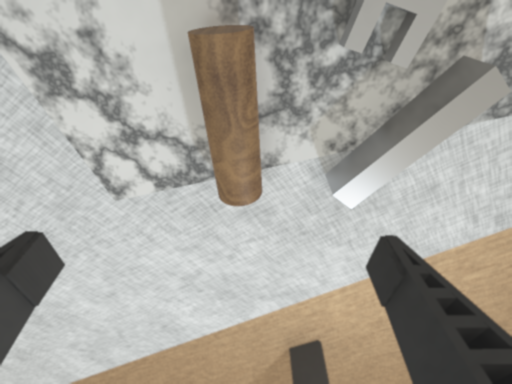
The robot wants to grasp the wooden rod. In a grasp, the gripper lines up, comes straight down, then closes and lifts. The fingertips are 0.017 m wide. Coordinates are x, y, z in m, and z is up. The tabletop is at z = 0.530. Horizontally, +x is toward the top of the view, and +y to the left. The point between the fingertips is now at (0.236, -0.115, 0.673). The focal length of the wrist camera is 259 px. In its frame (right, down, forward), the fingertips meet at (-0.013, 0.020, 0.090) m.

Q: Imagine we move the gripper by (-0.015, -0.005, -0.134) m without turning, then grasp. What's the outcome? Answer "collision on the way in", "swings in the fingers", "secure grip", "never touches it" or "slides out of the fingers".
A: secure grip
